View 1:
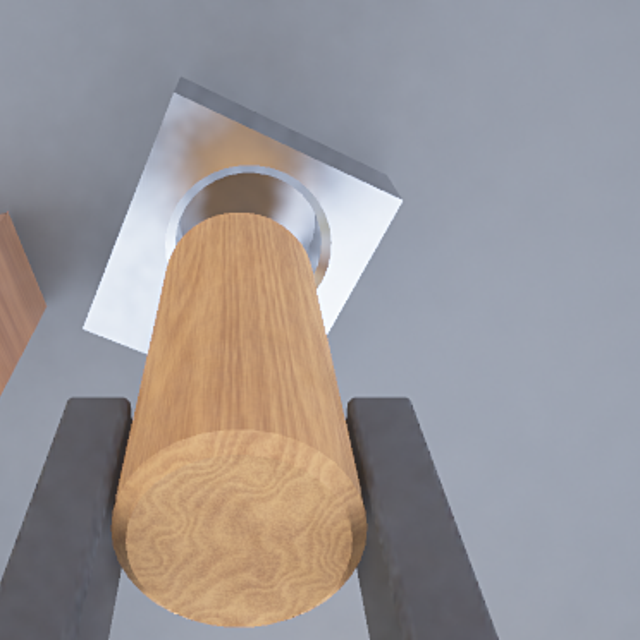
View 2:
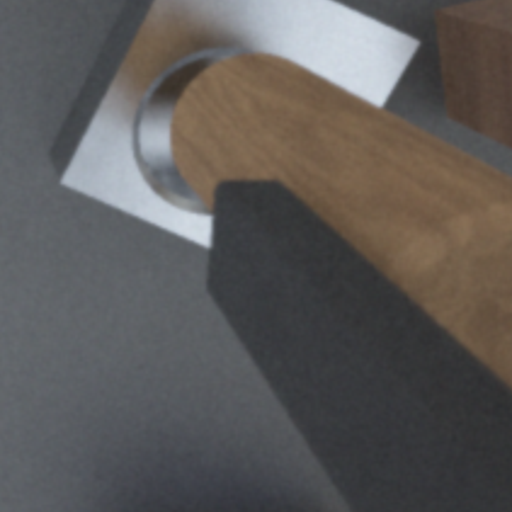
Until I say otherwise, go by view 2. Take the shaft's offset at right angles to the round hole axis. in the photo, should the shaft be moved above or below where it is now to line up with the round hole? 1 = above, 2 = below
2
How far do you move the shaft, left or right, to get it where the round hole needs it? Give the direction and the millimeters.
2.0 mm left
